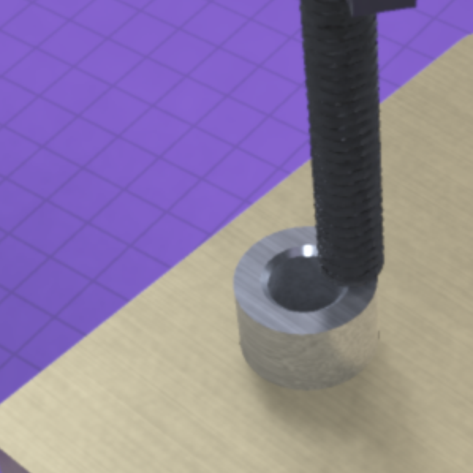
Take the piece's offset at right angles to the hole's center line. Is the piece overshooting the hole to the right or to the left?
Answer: right
